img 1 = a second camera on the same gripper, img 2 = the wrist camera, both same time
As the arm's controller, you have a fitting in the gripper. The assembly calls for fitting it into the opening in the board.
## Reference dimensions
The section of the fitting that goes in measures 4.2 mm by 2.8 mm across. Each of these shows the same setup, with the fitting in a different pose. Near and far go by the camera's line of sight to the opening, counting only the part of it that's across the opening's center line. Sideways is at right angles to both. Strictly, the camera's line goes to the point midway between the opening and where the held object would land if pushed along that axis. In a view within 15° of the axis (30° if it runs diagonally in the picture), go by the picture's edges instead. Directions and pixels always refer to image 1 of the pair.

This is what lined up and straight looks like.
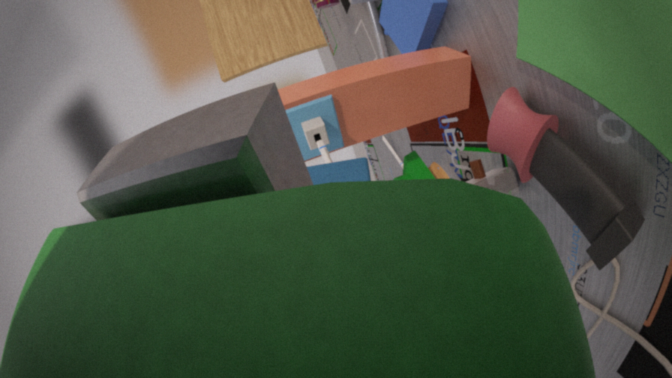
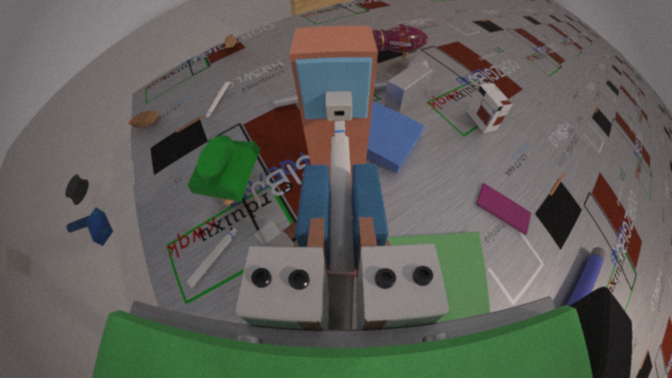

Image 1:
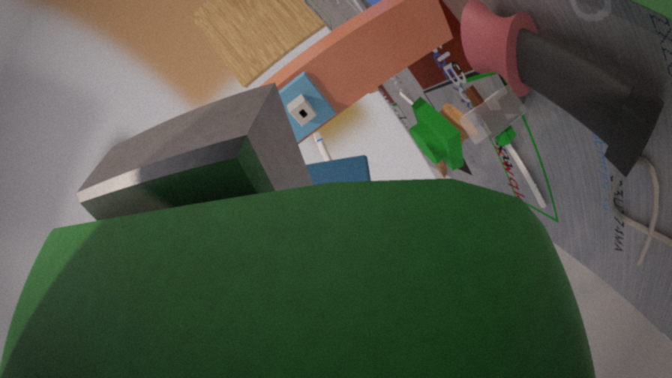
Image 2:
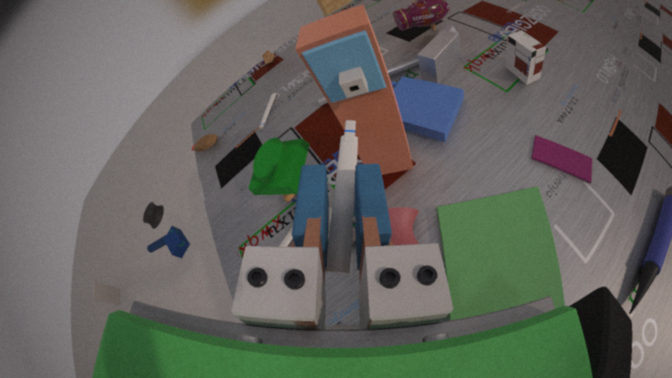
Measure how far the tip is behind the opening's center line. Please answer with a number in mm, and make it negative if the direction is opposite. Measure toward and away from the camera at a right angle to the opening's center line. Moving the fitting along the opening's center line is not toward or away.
2.8
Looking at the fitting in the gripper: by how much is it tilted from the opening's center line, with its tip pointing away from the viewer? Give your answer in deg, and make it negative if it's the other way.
-6
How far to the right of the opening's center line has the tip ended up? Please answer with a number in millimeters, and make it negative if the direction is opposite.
1.4
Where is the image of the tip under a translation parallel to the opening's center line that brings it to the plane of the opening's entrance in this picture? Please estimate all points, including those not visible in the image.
x=308, y=116
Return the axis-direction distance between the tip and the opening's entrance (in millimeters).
20.6

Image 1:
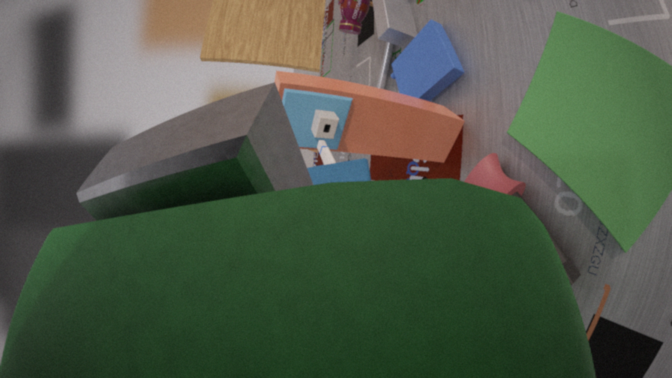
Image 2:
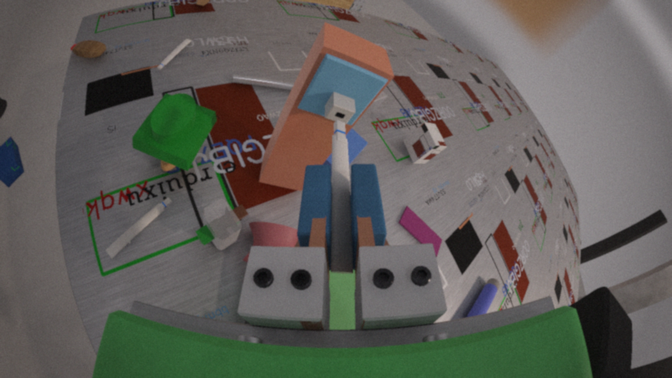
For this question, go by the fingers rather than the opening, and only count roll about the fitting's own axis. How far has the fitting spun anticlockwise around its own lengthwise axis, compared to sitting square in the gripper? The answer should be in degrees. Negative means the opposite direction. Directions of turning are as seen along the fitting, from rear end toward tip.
-29
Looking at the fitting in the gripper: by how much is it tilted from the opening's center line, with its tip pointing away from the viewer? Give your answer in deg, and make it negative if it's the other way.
0
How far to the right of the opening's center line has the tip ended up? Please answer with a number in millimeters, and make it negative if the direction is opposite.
-5.8
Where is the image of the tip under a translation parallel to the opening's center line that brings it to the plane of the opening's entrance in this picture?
x=315, y=133
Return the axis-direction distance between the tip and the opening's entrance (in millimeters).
10.6
